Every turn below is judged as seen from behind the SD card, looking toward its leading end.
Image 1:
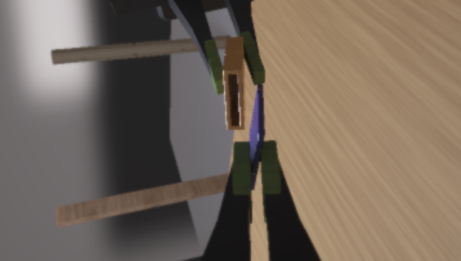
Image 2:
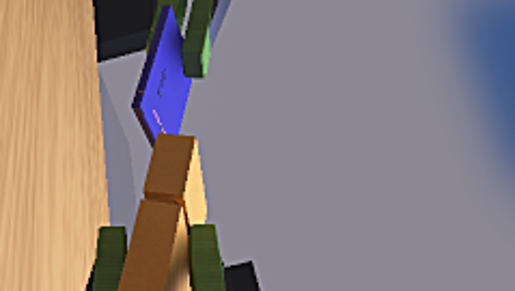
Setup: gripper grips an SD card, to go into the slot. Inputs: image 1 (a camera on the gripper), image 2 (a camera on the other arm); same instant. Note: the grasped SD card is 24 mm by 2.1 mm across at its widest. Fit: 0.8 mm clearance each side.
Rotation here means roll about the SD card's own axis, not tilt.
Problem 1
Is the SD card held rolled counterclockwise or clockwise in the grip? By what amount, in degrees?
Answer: 10 deg clockwise
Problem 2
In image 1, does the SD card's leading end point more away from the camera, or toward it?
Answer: away
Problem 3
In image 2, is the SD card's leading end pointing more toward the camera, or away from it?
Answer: toward
